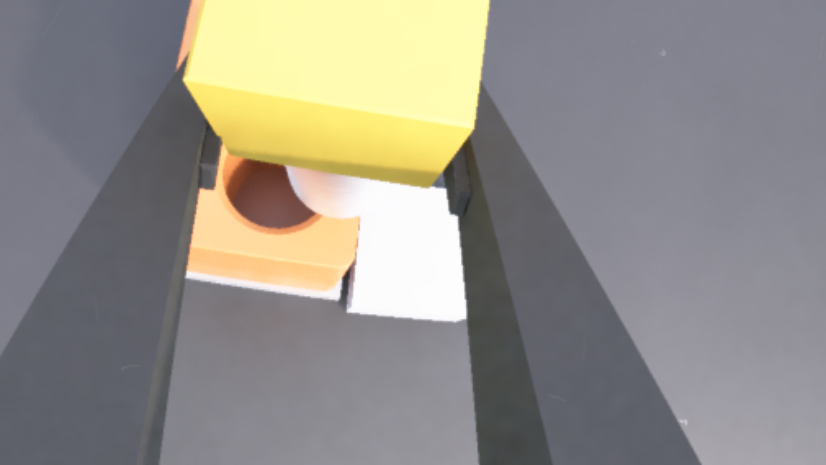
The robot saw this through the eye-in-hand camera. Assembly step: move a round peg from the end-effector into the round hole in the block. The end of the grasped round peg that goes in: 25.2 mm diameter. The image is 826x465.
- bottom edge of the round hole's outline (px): (276, 227)

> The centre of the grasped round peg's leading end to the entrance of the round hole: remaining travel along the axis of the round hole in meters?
Hard to tell when looking along the axis: roughly 0.0200 to 0.0430 m. A look from the side would help.
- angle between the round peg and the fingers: 53.0°
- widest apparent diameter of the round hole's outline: 111 px
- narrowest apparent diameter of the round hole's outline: 107 px
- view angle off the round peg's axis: 10.4°

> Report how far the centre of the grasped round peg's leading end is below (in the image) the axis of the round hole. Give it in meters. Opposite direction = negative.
+0.0055

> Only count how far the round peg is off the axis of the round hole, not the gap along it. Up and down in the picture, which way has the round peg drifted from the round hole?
Down
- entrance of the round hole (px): (277, 172)
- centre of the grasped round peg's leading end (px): (340, 166)
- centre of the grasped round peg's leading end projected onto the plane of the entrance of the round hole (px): (332, 193)

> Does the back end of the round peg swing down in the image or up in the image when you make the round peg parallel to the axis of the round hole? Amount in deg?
4.2° up

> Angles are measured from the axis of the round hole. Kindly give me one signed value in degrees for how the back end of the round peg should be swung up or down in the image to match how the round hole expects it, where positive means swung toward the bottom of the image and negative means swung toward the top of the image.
-4.2°

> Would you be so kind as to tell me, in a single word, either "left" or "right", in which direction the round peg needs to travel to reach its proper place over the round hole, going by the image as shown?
left

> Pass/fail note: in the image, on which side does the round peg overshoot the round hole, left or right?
Right
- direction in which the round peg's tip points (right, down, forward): [-0.03, 0.31, 0.95]
